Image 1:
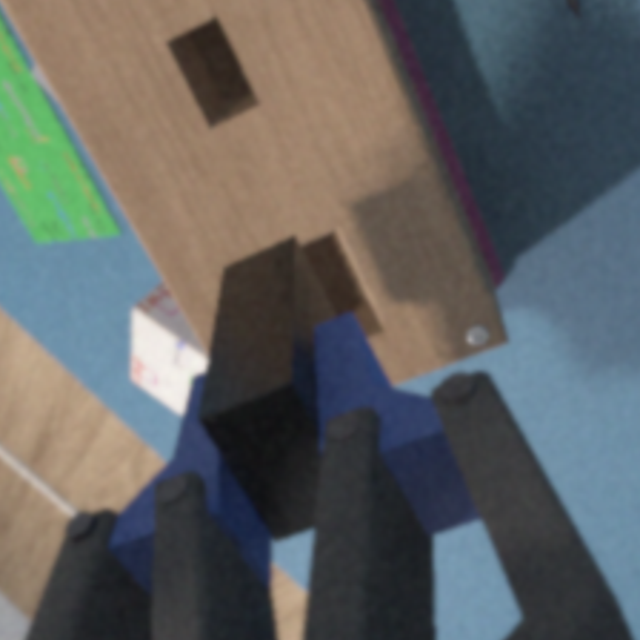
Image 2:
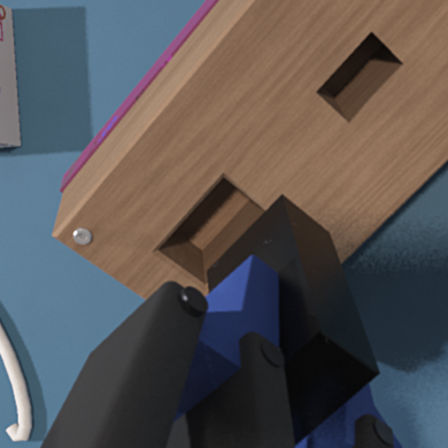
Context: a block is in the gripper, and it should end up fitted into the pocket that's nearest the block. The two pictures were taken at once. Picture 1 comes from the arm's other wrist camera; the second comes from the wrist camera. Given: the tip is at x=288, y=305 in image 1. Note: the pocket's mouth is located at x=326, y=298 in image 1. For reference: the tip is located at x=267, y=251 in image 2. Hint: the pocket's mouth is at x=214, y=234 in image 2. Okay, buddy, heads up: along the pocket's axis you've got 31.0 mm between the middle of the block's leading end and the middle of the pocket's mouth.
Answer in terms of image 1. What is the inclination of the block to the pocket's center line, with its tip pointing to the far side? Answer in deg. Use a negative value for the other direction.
-0.7
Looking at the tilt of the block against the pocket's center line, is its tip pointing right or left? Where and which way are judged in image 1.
Left
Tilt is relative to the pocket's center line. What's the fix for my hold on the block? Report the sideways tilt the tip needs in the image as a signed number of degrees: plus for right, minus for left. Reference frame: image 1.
2.9°
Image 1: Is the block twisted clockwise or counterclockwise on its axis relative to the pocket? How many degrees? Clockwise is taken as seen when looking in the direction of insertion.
0.0°
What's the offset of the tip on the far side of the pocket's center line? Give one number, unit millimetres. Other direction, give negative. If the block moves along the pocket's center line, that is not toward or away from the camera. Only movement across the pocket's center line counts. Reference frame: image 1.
-12.6
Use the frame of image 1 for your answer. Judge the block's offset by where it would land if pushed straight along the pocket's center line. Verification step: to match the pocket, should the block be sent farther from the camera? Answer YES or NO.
YES
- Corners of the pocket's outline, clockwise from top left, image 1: x=266, y=261, x=335, y=232, x=384, y=334, x=318, y=360
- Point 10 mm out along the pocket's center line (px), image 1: x=324, y=319
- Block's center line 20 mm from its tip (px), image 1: x=286, y=361
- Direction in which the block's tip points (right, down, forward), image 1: [0.02, -0.53, 0.85]
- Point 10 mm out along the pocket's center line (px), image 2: x=216, y=252
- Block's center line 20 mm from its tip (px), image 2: x=279, y=302
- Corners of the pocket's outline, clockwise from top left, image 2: x=223, y=178, x=271, y=217, x=205, y=286, x=157, y=251
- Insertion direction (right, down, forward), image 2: [-0.11, -0.54, 0.84]
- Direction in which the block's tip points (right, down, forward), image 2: [-0.11, -0.58, 0.81]
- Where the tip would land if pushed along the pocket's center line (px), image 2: x=253, y=194
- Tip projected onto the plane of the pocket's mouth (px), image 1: x=298, y=239
